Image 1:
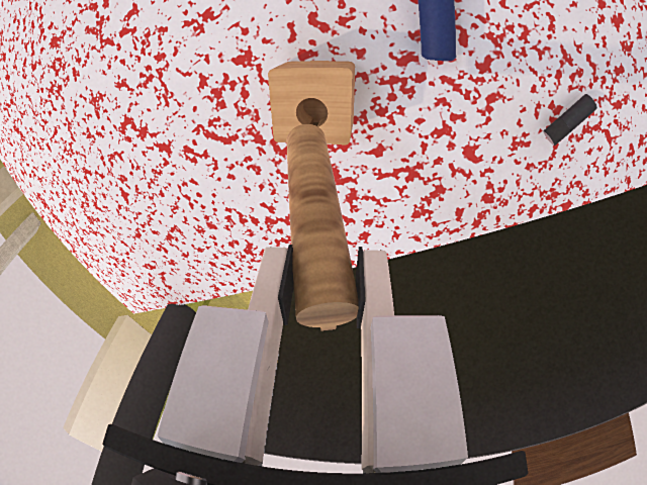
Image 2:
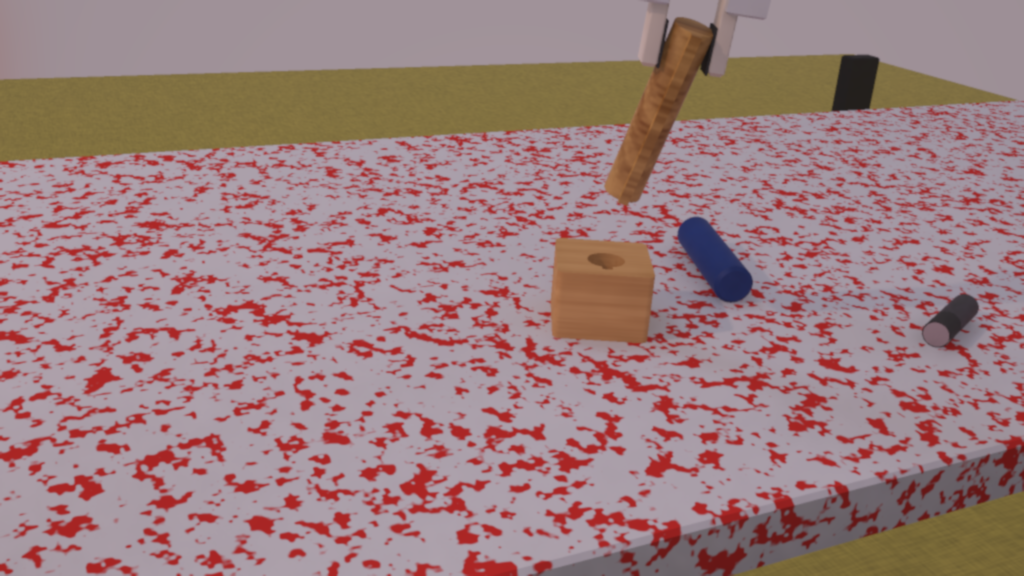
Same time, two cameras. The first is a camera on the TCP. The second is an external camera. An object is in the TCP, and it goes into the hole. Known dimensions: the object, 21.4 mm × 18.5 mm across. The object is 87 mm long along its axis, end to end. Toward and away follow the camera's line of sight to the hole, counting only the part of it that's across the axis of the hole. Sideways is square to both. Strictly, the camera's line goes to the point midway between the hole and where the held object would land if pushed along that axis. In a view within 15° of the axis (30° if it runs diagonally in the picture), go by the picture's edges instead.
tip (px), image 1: [306, 140]
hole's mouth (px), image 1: [311, 113]
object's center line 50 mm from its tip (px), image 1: [315, 218]
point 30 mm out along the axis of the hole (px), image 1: [300, 130]
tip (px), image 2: [622, 191]
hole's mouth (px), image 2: [606, 259]
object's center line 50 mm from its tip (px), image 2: [661, 100]
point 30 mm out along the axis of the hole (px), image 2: [612, 202]
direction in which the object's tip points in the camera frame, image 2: [-0.30, 0.77, 0.56]
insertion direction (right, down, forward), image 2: [-0.06, 0.92, 0.40]
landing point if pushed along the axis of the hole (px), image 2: [614, 262]
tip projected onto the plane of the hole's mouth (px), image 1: [318, 117]
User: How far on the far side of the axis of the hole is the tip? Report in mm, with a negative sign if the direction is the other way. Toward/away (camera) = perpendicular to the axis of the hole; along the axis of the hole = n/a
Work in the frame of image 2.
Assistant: -2.3
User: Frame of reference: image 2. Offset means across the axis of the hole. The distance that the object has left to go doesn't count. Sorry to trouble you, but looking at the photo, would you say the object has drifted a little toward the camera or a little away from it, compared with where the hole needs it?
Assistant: toward
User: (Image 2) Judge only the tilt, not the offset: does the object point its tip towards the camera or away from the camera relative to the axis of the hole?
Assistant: away
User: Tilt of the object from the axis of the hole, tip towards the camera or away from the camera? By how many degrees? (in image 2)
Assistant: away, 10°
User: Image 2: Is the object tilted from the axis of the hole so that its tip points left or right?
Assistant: left
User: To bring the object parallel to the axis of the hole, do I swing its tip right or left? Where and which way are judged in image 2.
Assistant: right
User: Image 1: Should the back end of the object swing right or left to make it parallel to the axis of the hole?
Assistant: left
